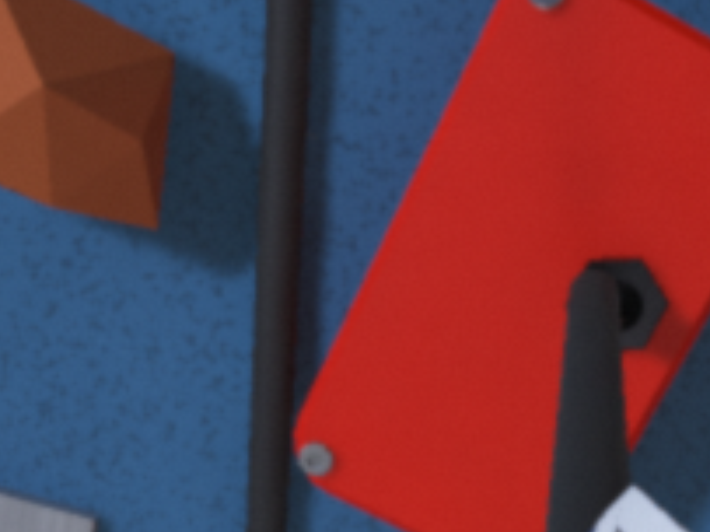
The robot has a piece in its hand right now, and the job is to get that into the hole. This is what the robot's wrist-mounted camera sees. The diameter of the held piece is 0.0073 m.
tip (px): [593, 293]
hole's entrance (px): [616, 306]
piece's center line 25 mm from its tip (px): [592, 329]
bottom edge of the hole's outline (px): [616, 332]
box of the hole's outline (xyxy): [590, 280, 643, 332]
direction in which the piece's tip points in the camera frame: [0.00, -0.36, 0.93]
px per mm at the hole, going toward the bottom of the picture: 6.4
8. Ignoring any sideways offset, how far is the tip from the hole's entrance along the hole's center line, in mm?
Can't tell exactly when looking along the axis: roughly 0 to 16 mm. A side view would settle it.
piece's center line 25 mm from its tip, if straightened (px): [592, 329]
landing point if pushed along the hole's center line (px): [593, 284]
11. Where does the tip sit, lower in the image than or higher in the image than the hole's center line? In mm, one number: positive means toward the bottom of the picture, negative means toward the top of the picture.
-3
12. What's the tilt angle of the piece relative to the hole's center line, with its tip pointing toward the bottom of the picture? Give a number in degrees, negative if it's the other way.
0.0
